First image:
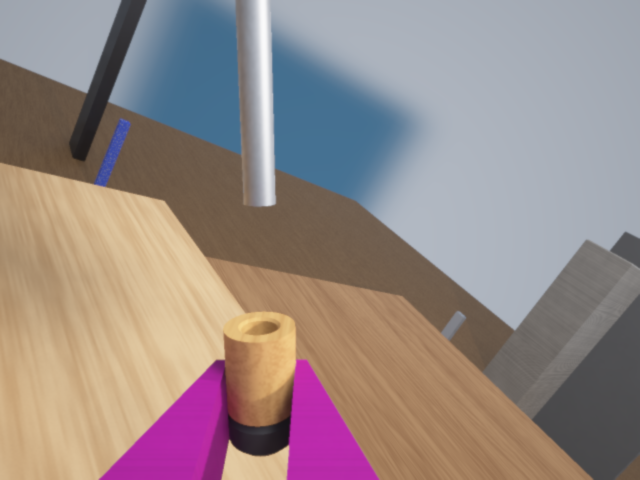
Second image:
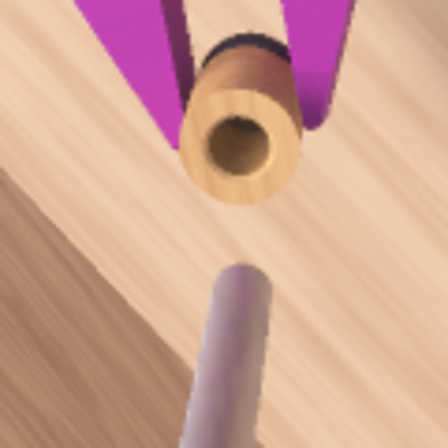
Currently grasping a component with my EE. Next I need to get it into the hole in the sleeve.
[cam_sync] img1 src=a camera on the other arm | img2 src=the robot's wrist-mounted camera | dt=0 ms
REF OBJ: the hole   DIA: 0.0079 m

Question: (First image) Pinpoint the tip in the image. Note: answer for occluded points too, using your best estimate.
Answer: (259, 203)
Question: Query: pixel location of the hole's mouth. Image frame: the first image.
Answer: (259, 325)
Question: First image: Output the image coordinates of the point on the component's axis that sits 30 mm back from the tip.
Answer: (254, 57)
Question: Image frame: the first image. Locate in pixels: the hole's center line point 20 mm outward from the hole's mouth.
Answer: (256, 234)
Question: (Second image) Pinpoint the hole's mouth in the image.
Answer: (239, 148)
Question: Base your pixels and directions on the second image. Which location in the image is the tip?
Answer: (242, 291)
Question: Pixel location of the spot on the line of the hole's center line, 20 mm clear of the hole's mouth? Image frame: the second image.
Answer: (227, 205)
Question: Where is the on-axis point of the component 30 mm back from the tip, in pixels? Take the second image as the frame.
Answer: (222, 416)
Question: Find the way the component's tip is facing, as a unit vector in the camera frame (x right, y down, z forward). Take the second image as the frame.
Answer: [0.00, -0.47, 0.88]
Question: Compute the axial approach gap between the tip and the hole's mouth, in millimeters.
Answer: 25.0 mm
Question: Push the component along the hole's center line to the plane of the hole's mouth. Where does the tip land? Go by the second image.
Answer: (255, 211)
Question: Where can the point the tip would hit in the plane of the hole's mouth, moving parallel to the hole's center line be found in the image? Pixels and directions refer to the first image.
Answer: (263, 309)
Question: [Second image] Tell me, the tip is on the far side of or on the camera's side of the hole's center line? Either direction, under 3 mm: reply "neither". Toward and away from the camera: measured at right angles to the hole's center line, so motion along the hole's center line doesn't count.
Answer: Far side
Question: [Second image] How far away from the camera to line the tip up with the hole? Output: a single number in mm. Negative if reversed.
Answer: -8.0
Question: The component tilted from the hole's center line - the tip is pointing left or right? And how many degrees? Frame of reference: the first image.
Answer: 0°
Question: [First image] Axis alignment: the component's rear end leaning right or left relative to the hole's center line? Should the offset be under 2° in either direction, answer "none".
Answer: none
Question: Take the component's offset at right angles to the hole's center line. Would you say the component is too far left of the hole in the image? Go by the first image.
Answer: No
